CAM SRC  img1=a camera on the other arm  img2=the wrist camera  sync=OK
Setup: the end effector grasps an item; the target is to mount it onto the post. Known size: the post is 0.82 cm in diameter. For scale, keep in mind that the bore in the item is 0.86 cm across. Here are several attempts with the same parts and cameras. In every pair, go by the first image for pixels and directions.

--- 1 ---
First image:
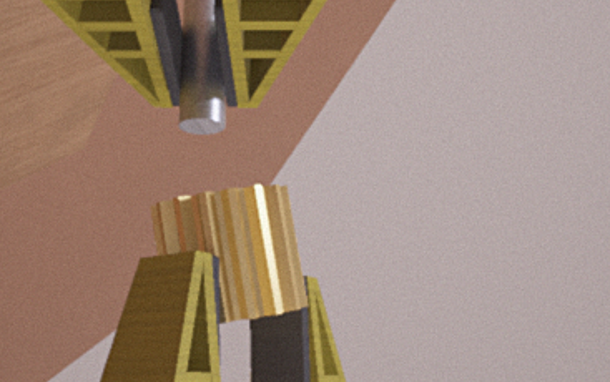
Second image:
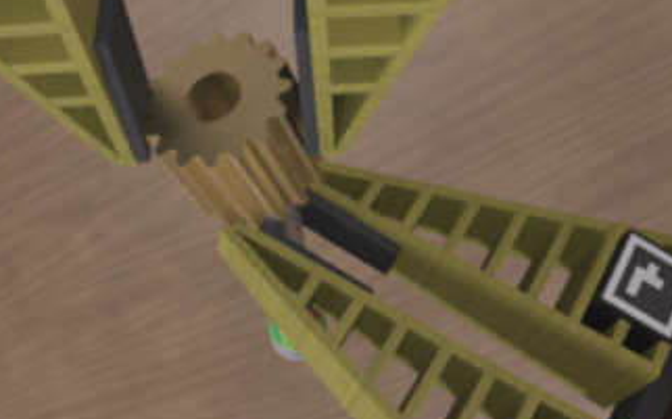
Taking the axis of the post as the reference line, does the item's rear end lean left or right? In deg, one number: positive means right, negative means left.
9

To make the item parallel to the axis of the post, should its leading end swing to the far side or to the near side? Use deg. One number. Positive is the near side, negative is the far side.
-9

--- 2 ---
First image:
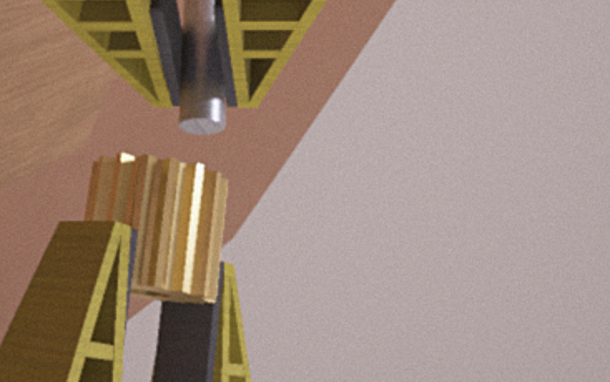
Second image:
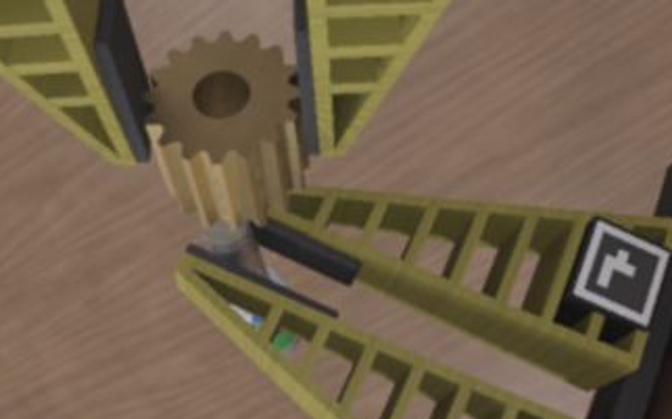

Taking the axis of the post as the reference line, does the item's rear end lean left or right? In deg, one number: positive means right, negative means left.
-6

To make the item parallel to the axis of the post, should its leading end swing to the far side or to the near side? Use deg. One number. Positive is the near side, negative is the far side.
-2

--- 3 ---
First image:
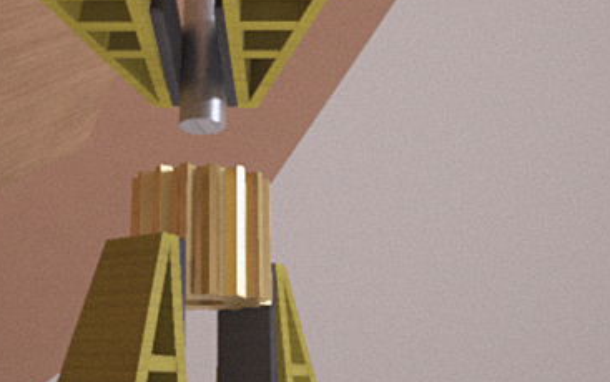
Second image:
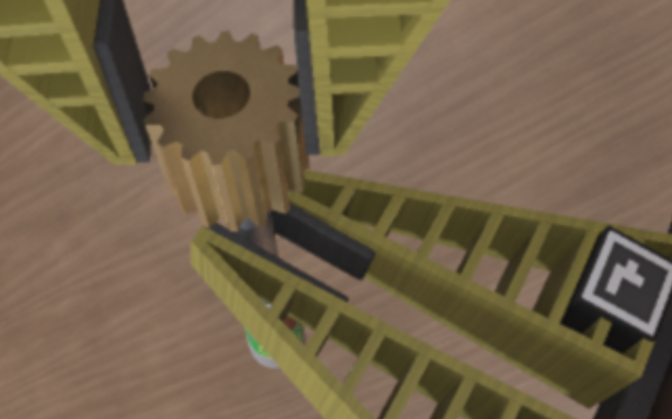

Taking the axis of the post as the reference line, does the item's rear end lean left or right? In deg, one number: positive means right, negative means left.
0

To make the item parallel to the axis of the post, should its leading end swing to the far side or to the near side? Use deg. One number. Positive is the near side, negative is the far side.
0

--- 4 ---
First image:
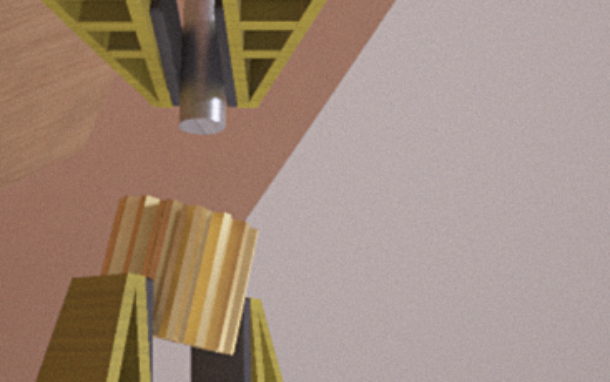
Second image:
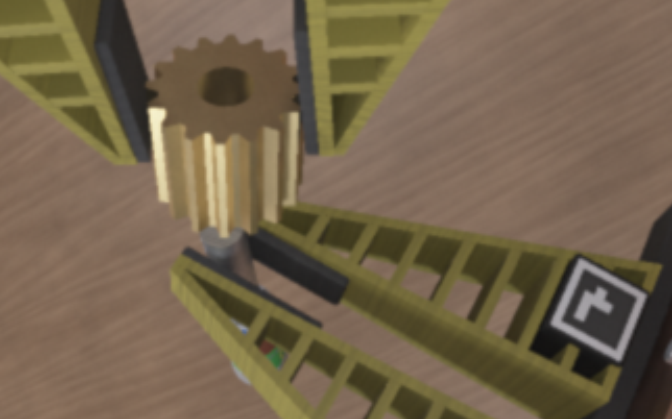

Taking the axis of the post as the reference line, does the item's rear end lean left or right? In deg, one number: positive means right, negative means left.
-12

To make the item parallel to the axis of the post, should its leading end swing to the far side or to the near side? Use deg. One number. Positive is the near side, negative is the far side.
-3
